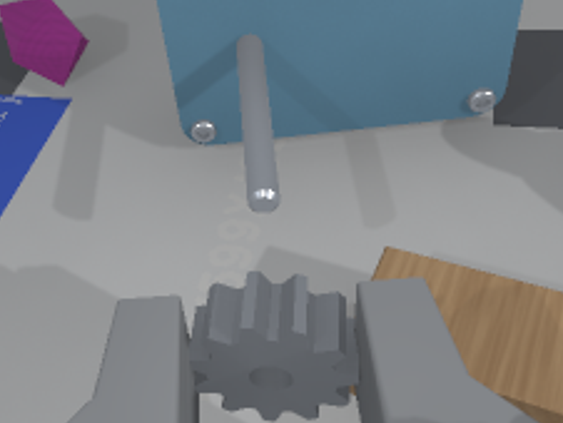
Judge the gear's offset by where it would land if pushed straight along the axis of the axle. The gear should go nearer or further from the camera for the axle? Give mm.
Further, 2.1 mm.

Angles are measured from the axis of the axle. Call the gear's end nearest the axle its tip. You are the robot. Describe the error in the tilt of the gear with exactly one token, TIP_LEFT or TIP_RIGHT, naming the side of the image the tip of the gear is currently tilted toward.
TIP_RIGHT

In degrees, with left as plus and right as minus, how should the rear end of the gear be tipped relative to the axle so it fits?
-8°

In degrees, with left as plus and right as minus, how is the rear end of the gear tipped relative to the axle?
+8°
